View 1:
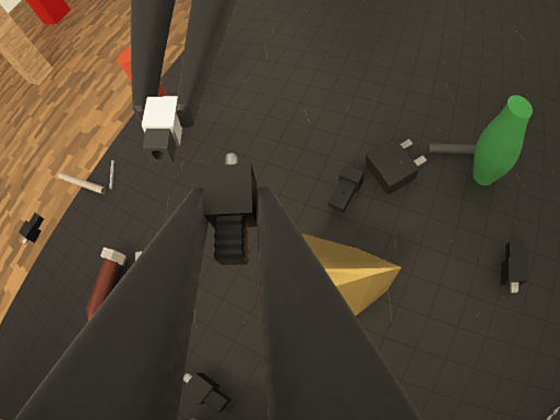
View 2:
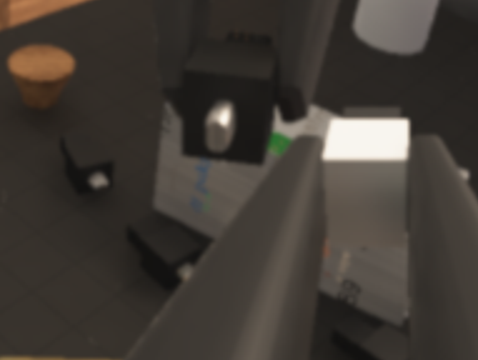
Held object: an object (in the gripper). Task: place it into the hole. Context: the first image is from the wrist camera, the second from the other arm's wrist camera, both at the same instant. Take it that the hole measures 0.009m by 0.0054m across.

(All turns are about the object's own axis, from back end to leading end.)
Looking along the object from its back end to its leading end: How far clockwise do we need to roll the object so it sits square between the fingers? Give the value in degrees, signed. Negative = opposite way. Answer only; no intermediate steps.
8
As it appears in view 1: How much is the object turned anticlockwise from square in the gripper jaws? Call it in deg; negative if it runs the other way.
8
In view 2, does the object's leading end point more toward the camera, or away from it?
toward
